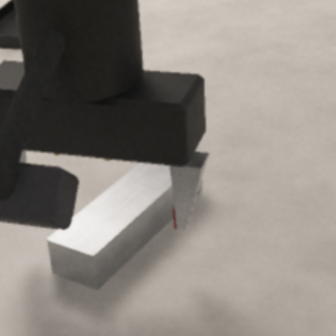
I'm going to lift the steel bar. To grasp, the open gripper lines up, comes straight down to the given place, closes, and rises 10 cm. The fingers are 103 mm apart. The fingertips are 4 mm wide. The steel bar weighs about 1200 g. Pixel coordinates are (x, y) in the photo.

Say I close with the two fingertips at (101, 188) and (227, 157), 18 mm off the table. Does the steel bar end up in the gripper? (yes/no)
no
